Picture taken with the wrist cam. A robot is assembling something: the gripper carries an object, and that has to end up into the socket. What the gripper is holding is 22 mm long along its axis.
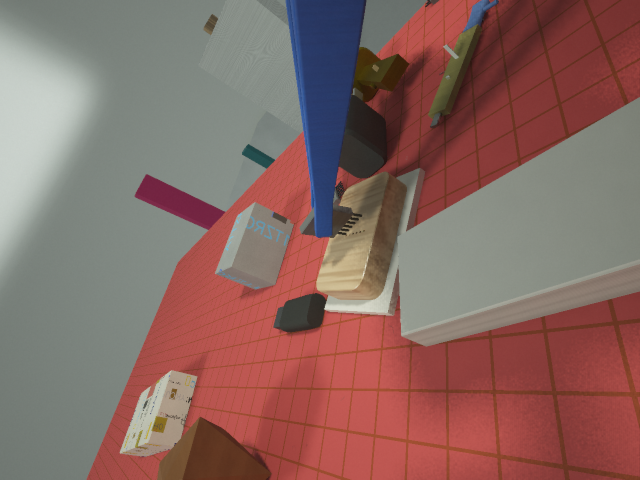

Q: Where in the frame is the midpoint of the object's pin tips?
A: (353, 225)

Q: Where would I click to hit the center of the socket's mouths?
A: (354, 232)

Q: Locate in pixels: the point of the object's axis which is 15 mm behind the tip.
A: (324, 220)

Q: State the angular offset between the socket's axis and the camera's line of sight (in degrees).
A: 59.8

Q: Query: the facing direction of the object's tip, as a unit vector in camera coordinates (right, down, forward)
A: [0.85, 0.10, 0.52]

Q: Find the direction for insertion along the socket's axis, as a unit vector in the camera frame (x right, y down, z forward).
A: [0.80, 0.41, 0.43]

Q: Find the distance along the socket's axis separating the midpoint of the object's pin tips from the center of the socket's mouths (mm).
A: 3.1

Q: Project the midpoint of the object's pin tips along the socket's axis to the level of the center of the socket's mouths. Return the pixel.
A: (359, 228)

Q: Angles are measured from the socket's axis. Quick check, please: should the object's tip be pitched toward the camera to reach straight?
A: Yes

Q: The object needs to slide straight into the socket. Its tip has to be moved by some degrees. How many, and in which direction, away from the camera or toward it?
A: 8.7 degrees, toward the camera.

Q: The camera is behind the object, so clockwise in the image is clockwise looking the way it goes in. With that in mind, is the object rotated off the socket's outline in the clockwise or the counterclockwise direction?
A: It's rotated off in the counterclockwise direction.

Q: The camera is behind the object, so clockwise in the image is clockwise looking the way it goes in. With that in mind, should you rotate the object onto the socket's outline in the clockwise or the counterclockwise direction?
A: Rotate it in the clockwise direction.

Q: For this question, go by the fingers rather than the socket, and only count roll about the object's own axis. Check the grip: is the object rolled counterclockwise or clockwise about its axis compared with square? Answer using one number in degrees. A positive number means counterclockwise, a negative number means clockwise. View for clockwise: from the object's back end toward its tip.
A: -7.1

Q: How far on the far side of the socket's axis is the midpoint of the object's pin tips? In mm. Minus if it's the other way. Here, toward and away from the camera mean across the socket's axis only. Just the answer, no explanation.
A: -1.2

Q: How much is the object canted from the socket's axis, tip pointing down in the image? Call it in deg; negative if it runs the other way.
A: -16.7

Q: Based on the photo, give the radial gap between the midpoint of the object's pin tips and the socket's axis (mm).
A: 2.9
